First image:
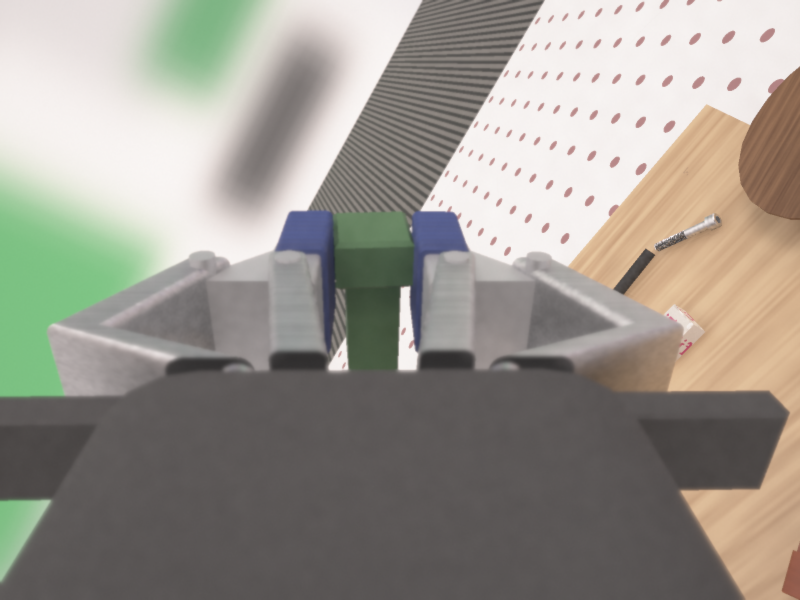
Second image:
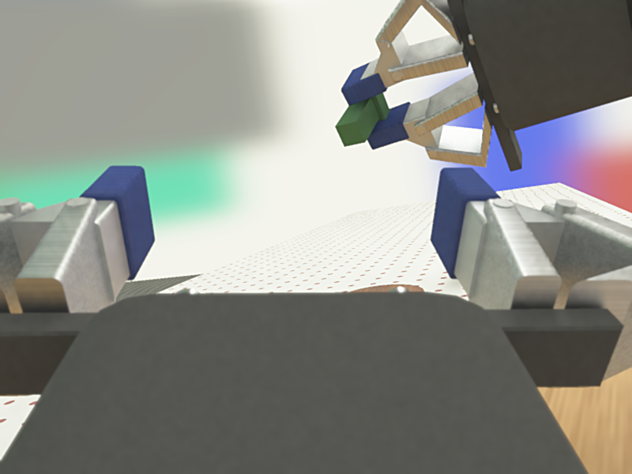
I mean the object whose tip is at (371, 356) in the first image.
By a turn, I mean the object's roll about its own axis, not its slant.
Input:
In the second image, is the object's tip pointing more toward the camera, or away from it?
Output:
toward
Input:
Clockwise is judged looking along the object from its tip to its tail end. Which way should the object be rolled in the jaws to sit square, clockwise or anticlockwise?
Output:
anticlockwise
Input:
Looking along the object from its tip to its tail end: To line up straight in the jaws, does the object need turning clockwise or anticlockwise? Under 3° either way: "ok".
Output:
anticlockwise
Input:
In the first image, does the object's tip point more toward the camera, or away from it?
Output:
away
